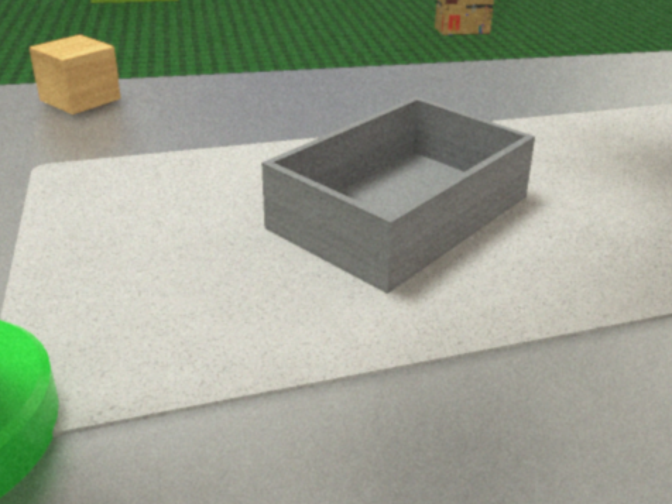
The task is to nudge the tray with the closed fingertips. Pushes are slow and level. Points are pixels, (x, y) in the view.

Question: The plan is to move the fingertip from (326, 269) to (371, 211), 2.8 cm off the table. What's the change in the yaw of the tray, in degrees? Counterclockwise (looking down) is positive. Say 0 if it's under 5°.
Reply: 0
